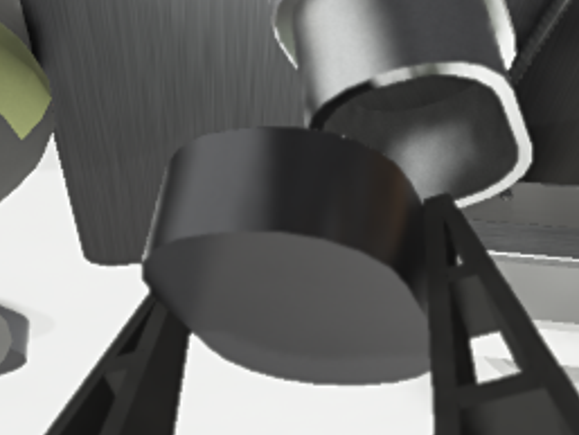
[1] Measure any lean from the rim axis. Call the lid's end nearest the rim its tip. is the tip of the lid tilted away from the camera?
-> yes
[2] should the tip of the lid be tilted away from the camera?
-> no
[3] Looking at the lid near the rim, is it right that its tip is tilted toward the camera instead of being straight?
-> No
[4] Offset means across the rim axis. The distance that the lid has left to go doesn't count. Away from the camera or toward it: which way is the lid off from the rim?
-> away
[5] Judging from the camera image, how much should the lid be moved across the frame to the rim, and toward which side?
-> 20.5 mm toward the right
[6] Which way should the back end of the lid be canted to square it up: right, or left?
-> It should be canted right.
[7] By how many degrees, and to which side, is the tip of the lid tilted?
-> 14° to the right
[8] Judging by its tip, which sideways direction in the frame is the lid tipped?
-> Right
